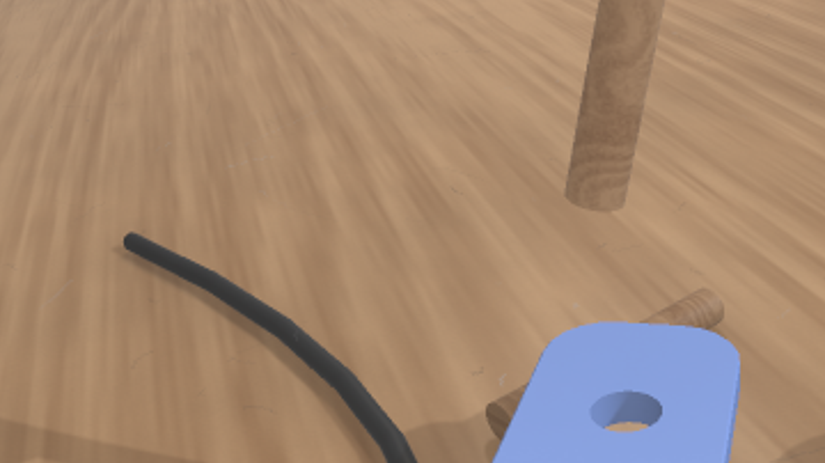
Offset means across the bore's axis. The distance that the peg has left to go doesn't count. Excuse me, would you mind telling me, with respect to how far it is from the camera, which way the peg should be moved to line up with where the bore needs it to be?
Nearer the camera
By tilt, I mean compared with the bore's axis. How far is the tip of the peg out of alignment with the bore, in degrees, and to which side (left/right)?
12.1 degrees, left
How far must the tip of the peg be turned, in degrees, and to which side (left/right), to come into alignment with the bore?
12.1 degrees, right
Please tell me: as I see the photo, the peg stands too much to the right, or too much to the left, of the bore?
Too much to the left
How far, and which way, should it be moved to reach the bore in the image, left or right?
3 mm right
